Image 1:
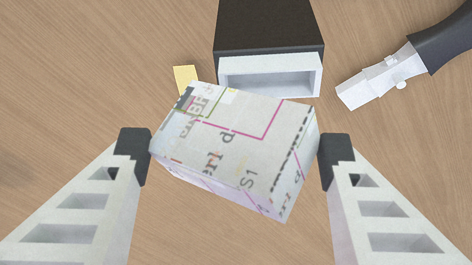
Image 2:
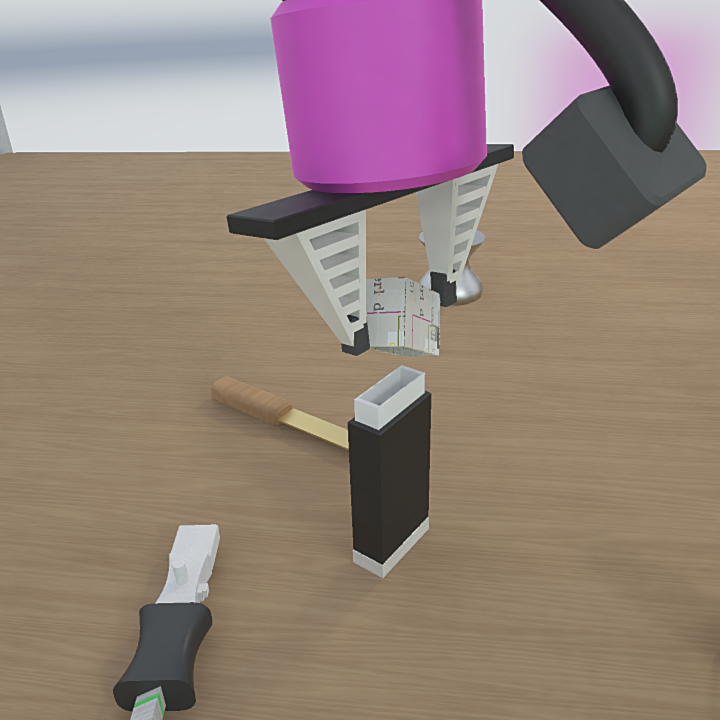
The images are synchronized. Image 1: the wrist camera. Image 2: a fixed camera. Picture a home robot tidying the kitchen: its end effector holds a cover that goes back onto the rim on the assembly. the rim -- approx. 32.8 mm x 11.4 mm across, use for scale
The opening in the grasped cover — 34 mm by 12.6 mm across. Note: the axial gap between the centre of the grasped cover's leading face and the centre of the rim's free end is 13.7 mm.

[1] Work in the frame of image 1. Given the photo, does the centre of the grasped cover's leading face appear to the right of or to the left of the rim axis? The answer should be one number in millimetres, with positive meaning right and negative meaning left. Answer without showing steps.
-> -5
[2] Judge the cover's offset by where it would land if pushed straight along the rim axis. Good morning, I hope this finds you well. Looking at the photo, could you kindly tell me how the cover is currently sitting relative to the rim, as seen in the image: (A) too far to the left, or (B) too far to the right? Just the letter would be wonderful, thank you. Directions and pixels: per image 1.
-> A
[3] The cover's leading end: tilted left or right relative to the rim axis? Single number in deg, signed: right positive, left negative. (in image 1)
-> 29
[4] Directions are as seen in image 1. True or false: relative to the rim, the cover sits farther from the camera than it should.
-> False
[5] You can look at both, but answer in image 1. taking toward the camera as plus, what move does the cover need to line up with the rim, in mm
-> -2 mm
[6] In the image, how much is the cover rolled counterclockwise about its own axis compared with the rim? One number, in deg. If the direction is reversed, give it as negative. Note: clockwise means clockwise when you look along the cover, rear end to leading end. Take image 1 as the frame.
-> 11
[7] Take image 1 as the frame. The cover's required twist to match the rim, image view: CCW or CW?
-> CW
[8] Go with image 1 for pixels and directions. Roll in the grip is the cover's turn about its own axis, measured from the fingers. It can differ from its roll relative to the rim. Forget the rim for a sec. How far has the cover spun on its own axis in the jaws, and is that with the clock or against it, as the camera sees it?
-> 22 degrees against the clock
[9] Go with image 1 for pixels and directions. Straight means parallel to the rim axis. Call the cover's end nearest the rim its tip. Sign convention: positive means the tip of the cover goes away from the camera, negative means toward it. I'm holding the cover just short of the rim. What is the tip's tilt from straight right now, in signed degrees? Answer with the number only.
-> -18
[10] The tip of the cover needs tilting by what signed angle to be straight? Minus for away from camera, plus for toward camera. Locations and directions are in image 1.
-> -18°
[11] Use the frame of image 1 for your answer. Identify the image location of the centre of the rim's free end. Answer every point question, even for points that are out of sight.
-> [269, 85]
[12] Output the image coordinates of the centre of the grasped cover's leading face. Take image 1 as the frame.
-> [255, 109]
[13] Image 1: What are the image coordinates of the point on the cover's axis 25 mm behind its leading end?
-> [213, 183]
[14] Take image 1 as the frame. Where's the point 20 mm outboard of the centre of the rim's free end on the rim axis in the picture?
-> [273, 128]
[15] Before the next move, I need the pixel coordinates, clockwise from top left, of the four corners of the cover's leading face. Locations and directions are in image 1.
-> [192, 78], [314, 105], [321, 141], [213, 112]
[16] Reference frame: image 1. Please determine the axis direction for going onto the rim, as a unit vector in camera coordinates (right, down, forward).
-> [0.02, -0.70, 0.71]
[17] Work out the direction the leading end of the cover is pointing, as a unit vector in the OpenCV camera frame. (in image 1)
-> [0.46, -0.81, 0.36]
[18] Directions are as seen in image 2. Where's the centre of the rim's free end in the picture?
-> [390, 385]
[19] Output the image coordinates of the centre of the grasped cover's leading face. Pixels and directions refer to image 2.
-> [401, 351]
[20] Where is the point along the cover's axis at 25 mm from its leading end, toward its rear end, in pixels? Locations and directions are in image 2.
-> [403, 288]
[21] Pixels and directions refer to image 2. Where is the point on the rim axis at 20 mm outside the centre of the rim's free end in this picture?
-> [390, 341]
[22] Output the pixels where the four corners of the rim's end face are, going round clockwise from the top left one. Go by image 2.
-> [354, 399], [401, 365], [424, 372], [378, 408]
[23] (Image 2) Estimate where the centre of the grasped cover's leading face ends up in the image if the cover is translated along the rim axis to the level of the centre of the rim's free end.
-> [401, 381]
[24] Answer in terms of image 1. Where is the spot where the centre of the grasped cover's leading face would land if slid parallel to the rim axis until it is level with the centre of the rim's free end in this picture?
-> [253, 81]
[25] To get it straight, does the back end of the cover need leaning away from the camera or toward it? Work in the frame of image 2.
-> Toward the camera
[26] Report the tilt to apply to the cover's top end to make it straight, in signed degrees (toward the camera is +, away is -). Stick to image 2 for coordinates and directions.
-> +33°
